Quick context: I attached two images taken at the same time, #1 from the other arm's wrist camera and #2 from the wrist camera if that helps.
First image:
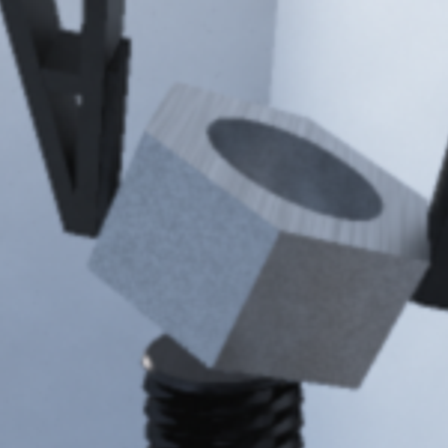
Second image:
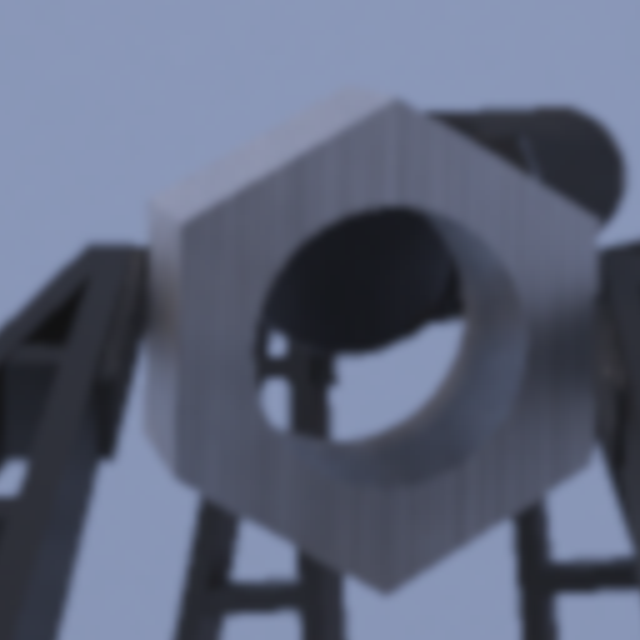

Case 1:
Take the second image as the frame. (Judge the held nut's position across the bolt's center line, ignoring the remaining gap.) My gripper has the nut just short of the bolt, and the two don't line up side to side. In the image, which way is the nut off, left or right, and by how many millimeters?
Right, 1.5 mm
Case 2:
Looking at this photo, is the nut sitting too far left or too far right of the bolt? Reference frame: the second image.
It's sitting too far right.
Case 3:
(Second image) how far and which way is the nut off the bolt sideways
1.5 mm right
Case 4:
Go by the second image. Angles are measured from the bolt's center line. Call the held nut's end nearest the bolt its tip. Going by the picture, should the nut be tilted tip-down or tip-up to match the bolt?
tip-down
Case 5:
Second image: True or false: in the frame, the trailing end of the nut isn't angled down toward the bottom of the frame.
False
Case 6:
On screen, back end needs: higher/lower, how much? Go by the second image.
Higher, 3°
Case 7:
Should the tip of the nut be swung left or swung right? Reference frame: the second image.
It should be swung right.
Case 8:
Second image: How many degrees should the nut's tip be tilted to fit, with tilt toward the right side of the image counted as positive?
25°
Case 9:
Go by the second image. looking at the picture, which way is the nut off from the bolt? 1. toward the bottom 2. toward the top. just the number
1
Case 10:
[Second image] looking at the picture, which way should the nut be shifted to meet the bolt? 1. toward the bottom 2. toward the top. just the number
2
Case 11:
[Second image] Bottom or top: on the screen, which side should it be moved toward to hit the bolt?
top
